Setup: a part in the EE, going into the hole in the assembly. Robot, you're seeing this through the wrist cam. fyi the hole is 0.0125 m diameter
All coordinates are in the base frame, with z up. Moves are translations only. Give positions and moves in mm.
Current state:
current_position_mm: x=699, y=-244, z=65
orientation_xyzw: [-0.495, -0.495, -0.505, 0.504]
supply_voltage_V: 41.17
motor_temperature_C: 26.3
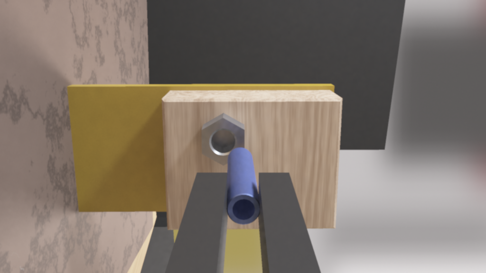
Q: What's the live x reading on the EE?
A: 699 mm
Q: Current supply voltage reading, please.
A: 41.17 V
